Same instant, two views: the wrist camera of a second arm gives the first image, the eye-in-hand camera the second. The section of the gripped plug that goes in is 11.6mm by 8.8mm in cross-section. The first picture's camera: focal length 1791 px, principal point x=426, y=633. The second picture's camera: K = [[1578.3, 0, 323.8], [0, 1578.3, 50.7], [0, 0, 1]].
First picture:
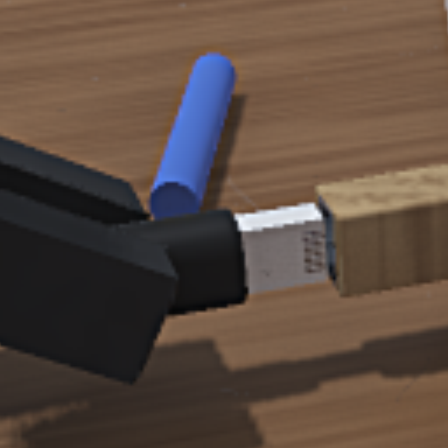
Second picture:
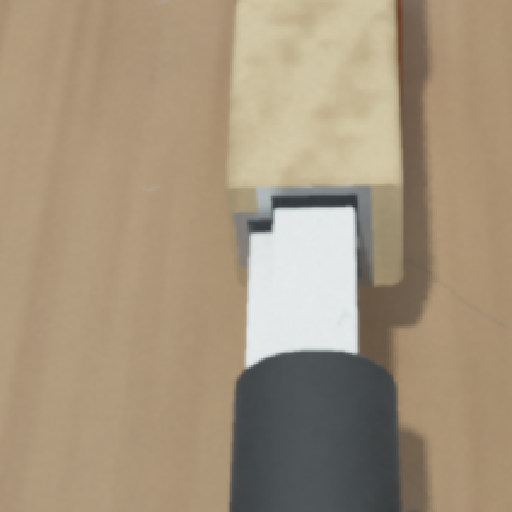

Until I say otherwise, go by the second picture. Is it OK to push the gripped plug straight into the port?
Yes. It's lined up and straight, so push it straight in.
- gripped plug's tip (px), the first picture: x=321, y=241
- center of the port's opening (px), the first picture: x=328, y=241
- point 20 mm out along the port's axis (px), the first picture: x=216, y=260
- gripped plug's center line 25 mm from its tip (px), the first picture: x=180, y=265
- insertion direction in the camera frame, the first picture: [0.95, -0.21, 0.24]
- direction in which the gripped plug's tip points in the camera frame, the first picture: [0.95, -0.21, 0.24]
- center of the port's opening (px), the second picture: x=317, y=238
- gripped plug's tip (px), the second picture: x=317, y=247
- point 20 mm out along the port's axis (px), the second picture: x=315, y=445
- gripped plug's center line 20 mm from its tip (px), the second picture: x=316, y=457
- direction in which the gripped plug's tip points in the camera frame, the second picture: [0.00, -0.73, 0.68]
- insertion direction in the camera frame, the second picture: [0.00, -0.73, 0.68]
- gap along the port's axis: 1.2 mm
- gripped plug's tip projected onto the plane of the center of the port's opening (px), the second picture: x=317, y=236
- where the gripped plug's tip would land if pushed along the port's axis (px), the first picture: x=327, y=240
